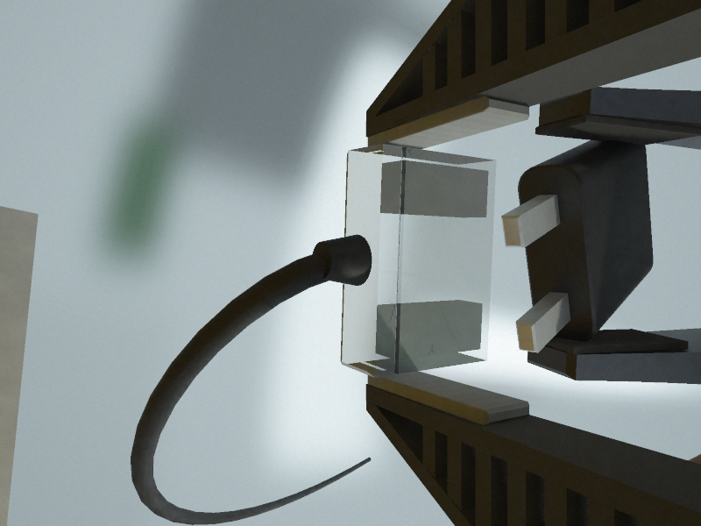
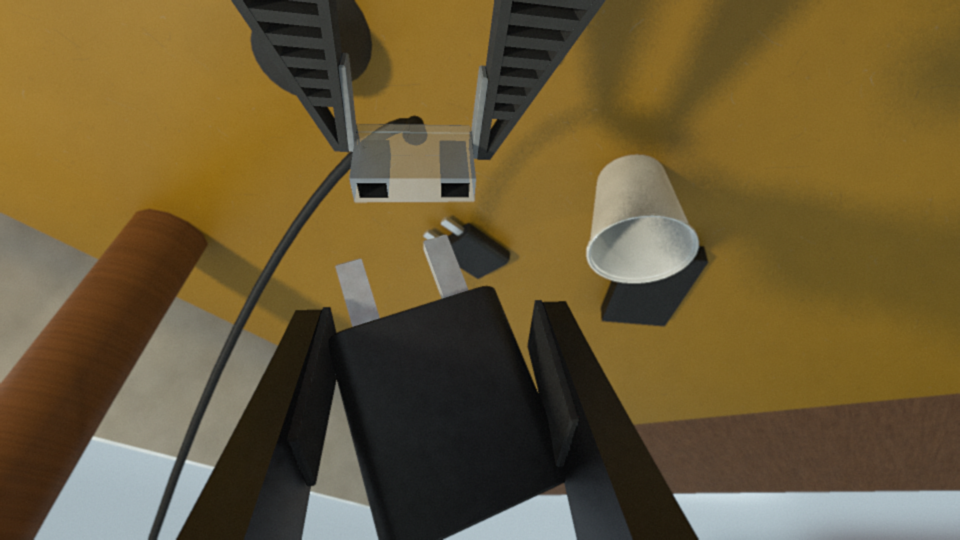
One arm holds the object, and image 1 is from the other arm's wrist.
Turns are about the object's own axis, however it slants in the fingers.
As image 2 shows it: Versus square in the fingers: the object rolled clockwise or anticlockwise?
clockwise

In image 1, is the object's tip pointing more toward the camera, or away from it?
toward
